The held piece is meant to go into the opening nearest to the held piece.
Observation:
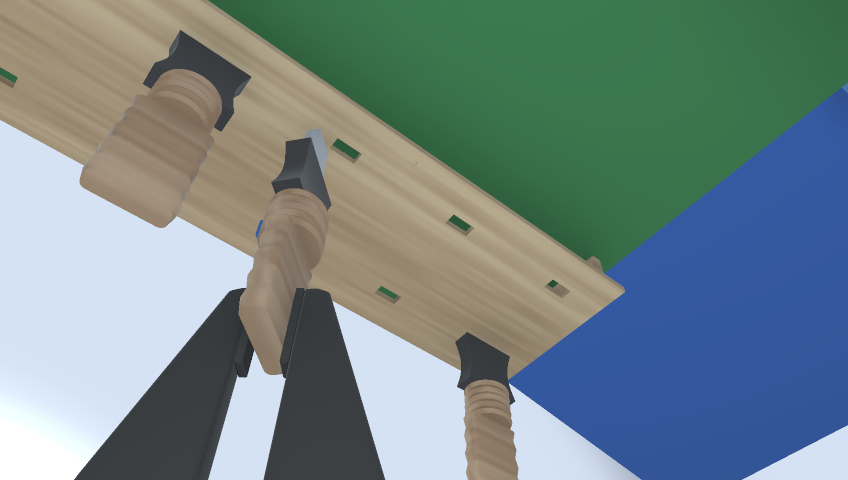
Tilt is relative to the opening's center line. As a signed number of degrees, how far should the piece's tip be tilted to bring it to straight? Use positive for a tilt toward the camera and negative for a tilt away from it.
+3.3°
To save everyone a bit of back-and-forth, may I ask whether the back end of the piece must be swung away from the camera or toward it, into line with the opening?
Away
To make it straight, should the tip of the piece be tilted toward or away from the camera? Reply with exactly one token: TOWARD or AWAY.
TOWARD
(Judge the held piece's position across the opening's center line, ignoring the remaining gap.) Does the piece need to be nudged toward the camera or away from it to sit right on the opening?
Away from it
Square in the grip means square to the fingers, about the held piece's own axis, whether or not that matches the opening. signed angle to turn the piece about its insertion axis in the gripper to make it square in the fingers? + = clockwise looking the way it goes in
+10.0°
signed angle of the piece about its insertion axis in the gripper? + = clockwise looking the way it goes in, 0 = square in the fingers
-10.0°
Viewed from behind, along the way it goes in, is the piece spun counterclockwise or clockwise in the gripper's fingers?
counterclockwise
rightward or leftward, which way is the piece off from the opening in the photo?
leftward
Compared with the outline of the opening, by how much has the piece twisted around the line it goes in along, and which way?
Clockwise, 41.6°.
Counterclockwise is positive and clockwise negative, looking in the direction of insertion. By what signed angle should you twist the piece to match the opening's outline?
+41.6°
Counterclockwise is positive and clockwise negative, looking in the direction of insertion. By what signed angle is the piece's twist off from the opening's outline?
-41.6°
